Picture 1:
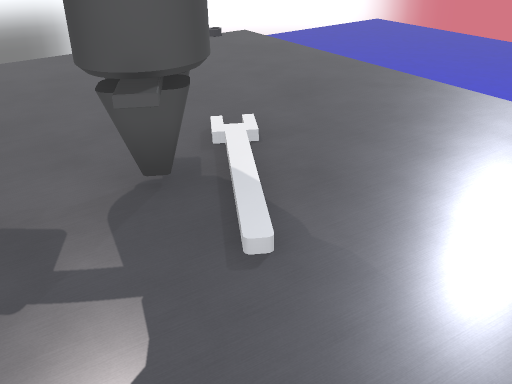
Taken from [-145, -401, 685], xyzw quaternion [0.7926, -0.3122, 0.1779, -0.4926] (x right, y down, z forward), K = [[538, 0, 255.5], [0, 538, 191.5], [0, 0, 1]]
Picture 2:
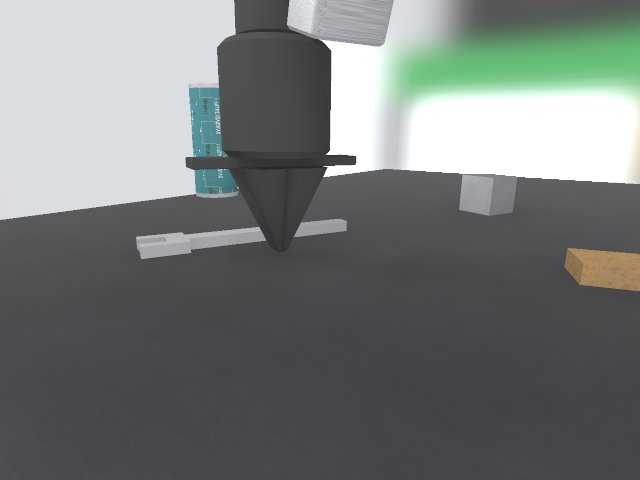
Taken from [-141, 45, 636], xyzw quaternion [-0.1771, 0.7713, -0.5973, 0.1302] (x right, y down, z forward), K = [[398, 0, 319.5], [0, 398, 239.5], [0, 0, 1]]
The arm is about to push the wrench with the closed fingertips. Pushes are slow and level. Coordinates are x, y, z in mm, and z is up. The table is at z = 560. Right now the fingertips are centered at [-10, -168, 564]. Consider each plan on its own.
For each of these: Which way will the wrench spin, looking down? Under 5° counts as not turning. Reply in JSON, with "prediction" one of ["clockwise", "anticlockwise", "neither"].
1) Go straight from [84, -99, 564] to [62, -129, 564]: {"prediction": "neither"}
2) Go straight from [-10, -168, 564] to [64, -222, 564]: {"prediction": "anticlockwise"}
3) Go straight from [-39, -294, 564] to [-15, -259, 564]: {"prediction": "neither"}
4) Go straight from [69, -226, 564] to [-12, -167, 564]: {"prediction": "clockwise"}
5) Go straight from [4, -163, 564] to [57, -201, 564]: {"prediction": "clockwise"}
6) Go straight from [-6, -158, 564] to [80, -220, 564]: {"prediction": "clockwise"}
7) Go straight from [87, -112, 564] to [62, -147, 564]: {"prediction": "neither"}
